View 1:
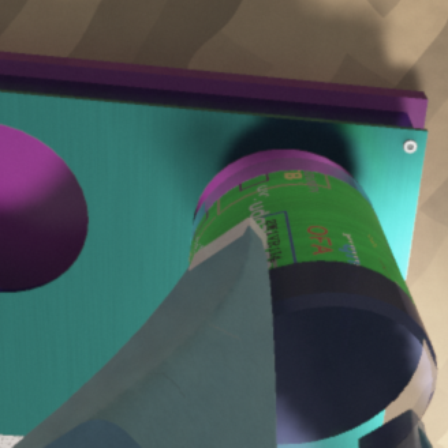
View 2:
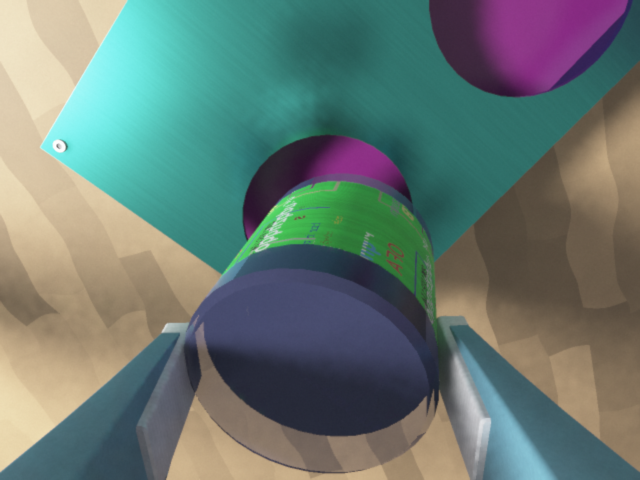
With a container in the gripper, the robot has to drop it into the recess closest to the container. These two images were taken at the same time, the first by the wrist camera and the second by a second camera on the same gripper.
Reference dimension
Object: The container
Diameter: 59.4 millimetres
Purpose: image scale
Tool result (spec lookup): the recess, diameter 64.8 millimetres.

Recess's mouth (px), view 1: [285, 235]
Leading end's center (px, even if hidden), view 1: [285, 236]
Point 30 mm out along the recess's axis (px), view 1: [279, 282]
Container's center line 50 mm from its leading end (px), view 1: [306, 350]
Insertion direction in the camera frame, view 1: [-0.02, -0.31, 0.95]
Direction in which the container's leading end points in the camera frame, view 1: [-0.18, -0.41, 0.89]
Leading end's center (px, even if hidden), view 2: [346, 253]
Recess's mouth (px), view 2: [327, 221]
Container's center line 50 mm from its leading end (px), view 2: [317, 343]
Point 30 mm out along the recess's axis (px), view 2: [328, 253]
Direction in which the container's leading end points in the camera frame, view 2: [0.20, -0.44, 0.88]
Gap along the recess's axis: 17 mm
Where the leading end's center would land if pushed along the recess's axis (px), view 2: [344, 235]
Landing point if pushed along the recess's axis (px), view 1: [288, 213]
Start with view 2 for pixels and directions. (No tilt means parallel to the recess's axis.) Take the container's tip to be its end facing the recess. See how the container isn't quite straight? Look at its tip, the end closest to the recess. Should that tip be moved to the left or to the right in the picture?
Left
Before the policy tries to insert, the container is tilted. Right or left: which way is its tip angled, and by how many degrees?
Right, 11 degrees
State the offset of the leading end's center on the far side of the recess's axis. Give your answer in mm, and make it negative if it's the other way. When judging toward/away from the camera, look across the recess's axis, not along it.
6
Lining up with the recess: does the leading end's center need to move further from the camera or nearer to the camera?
Nearer
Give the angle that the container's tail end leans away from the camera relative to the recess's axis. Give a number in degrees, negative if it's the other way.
3
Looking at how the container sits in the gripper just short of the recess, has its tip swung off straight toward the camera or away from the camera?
Its tip has swung 3° toward the camera.
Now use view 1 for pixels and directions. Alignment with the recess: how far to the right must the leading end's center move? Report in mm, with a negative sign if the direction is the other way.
0
